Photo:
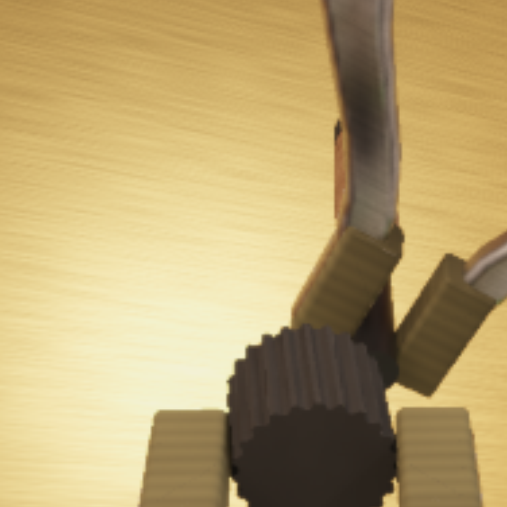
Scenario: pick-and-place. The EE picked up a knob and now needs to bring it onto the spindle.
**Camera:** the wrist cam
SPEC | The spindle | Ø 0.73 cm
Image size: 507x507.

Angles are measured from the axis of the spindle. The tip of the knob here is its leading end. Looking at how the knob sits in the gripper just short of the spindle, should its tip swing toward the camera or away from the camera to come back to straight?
Its tip should swing 6.0° away from the camera.

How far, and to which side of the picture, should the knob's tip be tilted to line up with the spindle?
5.3° to the right

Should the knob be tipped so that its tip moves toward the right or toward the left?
Its tip should move toward the right.

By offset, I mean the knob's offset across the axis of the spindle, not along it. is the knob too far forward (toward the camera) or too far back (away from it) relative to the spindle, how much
too far forward, 10.0 mm

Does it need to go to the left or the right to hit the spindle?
right

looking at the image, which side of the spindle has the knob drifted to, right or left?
left

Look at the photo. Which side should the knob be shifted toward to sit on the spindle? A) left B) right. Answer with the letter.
B
